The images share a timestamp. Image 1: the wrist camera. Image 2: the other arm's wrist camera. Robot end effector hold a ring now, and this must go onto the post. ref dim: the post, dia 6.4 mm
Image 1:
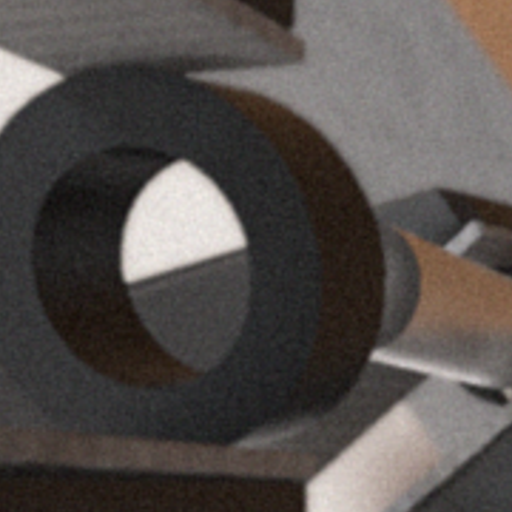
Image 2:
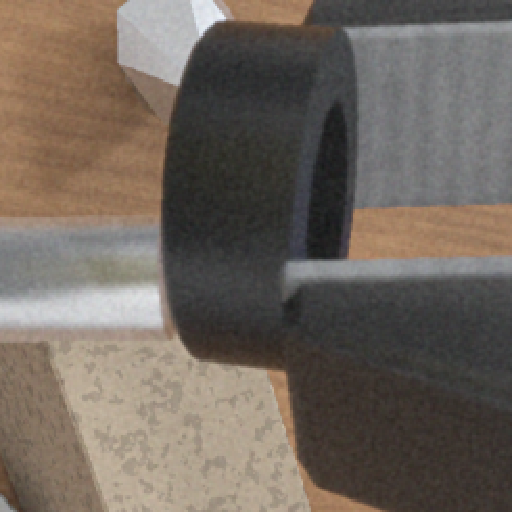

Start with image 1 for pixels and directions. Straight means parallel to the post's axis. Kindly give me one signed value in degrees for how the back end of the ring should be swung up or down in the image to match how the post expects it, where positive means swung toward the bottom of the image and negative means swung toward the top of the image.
-10°

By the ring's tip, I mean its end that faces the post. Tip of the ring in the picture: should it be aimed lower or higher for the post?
lower

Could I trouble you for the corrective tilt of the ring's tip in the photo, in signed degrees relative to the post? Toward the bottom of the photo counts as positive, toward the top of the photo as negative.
+10°

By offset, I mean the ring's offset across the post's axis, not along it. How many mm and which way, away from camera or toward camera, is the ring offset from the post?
5 mm away from the camera.
